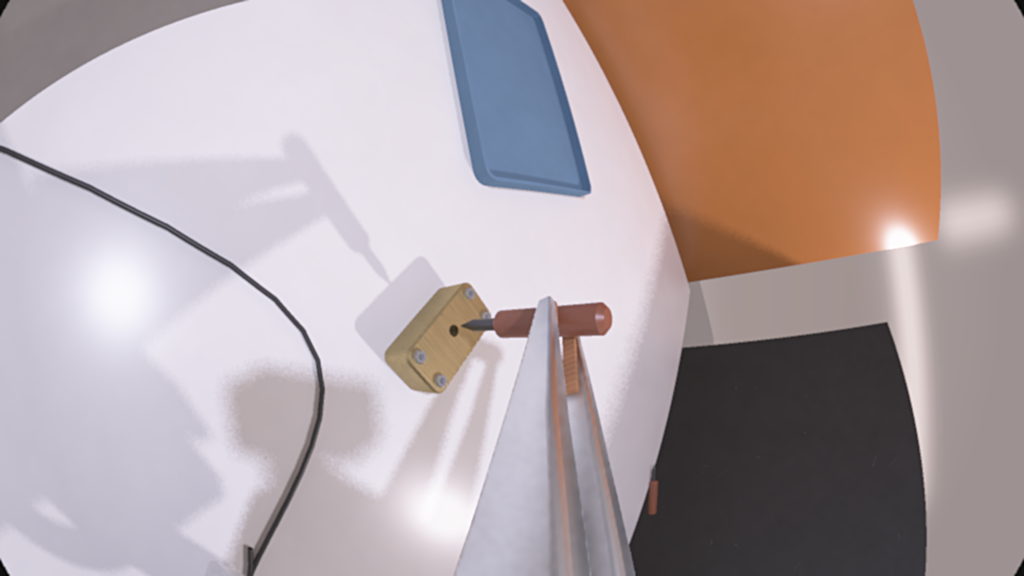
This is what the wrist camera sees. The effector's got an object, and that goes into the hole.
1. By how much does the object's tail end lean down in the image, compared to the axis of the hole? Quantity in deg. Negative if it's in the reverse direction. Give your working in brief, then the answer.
Tip at (461, 325)
50 mm back along its center line: (561, 321)
If it were straight, that would be at (558, 315)
The difference has a component of 5.9 px down in the image
At about 2.89 px/mm, that's 5.9 / 2.89 = 2.0 mm
Its tail end leans asin(2.0 / 50) = 2° that way, so its tip points up in the image
Final answer: +2
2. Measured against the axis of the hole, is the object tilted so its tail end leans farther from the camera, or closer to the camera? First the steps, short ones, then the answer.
Tip at (461, 325)
50 mm back along its center line: (561, 321)
If it were straight, that would be at (558, 315)
The difference has a component of 3.2 px farther from the camera
At about 1.57 px/mm, that's 3.2 / 1.57 = 2.0 mm
Its tail end leans asin(2.0 / 50) = 2° that way, so its tip points closer to the camera
Final answer: Farther
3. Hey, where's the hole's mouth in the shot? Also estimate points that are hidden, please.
(454, 330)
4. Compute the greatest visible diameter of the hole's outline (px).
12 px
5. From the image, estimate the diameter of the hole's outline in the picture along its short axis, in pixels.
9 px
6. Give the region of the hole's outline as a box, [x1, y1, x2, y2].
[449, 324, 458, 336]
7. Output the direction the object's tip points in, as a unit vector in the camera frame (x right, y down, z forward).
[-0.78, 0.10, 0.61]
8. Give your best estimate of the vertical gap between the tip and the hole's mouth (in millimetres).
6.9 mm
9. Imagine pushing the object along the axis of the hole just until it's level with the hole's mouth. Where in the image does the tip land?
(451, 326)
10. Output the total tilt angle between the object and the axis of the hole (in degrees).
3°
